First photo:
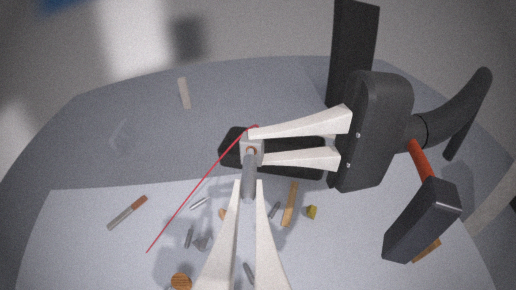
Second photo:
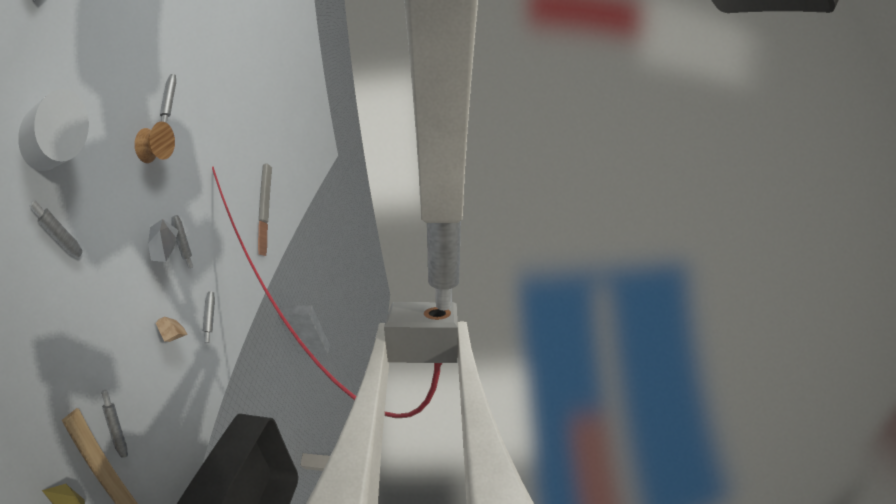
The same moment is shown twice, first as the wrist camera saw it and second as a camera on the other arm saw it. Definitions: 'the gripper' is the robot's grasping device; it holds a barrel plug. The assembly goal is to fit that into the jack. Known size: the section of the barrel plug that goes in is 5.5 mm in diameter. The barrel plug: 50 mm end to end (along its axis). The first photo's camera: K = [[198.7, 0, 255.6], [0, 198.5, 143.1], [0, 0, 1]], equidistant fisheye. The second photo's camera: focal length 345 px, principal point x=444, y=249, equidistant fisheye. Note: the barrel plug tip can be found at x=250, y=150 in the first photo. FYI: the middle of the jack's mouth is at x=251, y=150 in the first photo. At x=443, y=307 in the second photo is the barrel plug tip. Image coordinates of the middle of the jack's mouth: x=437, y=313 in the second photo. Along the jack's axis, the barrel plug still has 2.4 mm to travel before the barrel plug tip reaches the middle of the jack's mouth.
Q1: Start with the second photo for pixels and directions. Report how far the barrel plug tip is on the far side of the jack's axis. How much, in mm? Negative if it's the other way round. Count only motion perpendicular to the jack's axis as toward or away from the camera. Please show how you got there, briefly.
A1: The second photo: tip at x=443, y=307, jack at x=437, y=313
The first photo: tip at x=250, y=150, jack at x=251, y=150
Let g be the gap along the axis, d the offset away from the second photo's camera, and s the offset to the right in the second photo
s ≈ 2.2 mm
In the second photo it looks 2.0 mm out along the axis: 0.88 g + 0.47 d = 2.0
In the first photo it looks -0.6 mm across the axis (right is positive): -0.95 d - 0.31 s = -0.6
Solving: g = 2.3 mm, d = -0.1 mm
Answer: -0.1

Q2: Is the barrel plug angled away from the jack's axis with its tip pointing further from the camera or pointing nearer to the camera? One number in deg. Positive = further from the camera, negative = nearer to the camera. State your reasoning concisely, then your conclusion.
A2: Tip at x=443, y=307
30 mm back along its center line: x=443, y=228
If it were straight, that would be at x=442, y=222
The difference has a component of 4.1 px nearer to the camera
At about 0.74 px/mm, that's 4.1 / 0.74 = 5.5 mm
Its rear end leans asin(5.5 / 30) = 11° that way, so its tip points further from the camera
Answer: +11

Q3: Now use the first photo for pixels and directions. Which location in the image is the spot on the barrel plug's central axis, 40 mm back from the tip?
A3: x=248, y=189

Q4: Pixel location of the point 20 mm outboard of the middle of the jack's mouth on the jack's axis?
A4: x=245, y=167

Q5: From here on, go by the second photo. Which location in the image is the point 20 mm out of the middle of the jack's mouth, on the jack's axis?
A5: x=436, y=259

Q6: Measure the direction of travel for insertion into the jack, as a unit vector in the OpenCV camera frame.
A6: [0.01, 0.95, 0.30]

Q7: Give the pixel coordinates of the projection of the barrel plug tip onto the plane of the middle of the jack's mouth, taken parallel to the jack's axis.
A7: x=443, y=313

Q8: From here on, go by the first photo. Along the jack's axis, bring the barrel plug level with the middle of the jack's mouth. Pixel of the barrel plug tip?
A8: x=251, y=148
